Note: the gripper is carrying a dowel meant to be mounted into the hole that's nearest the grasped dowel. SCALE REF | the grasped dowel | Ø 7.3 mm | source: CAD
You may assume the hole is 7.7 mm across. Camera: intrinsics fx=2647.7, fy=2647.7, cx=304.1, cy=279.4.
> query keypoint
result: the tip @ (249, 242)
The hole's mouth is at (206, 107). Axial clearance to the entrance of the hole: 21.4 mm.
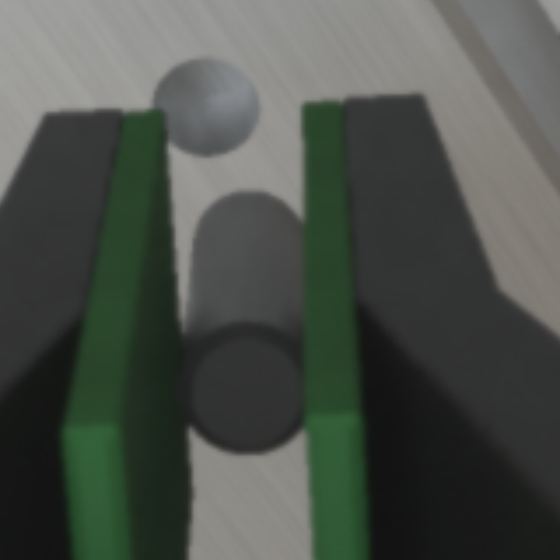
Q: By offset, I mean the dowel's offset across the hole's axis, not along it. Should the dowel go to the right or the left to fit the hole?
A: It should go to the left.

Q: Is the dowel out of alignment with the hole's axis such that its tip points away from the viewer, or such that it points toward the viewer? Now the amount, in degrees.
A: 14 degrees away

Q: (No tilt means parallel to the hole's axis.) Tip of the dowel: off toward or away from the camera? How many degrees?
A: Away, 14°

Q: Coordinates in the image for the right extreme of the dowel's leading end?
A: (294, 245)

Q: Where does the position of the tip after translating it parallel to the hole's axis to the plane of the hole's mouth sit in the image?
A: (256, 106)

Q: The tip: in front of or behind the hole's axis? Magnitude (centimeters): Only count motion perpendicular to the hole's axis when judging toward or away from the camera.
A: 0.04 cm in front

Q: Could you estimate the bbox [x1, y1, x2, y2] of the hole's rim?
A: [152, 58, 259, 156]

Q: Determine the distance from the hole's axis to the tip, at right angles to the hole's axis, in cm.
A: 0.35
